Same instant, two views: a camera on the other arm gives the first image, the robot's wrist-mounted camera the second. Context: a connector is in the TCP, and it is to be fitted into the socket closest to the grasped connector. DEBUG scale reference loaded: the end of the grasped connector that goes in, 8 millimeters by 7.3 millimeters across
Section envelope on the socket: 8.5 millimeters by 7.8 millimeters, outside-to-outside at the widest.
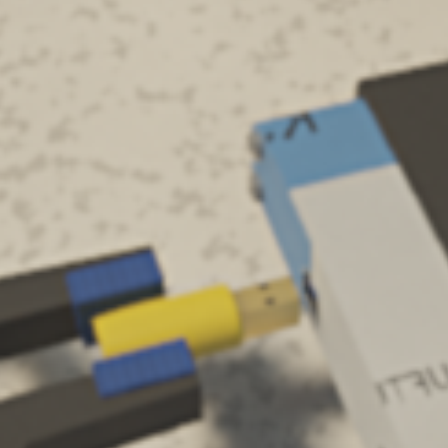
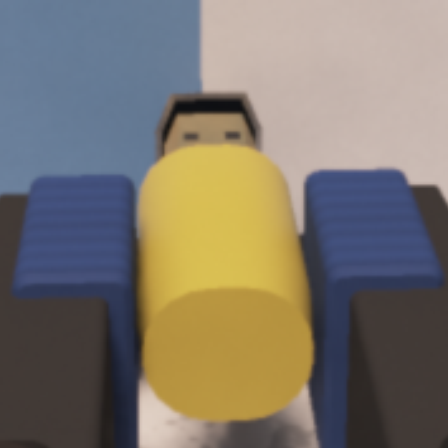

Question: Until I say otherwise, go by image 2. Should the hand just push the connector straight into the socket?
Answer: Yes. It's lined up and straight, so guide it straight in.
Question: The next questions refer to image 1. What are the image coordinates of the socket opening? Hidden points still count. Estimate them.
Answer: (311, 293)
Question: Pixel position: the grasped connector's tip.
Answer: (295, 297)
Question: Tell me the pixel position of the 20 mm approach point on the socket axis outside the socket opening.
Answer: (209, 320)
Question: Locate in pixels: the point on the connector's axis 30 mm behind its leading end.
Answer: (141, 339)
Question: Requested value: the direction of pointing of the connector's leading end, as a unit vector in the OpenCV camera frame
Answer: [0.93, -0.25, 0.27]
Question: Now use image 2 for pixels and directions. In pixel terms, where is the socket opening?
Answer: (208, 139)
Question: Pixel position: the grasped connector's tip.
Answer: (209, 152)
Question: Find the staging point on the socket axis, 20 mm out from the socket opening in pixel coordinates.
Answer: (216, 229)
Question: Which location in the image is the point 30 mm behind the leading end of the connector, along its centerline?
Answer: (223, 304)
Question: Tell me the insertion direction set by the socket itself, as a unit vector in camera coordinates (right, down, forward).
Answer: [-0.04, -0.42, 0.91]
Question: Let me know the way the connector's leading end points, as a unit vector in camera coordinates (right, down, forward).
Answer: [-0.04, -0.42, 0.91]
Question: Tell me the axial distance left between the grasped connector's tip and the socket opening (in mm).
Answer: 3.1 mm
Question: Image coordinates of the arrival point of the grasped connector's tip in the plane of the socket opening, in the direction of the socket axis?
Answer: (208, 139)
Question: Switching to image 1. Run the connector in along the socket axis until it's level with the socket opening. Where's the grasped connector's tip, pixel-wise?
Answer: (311, 293)
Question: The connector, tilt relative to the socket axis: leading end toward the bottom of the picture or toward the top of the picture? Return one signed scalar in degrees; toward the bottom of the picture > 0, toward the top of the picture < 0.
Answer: 0
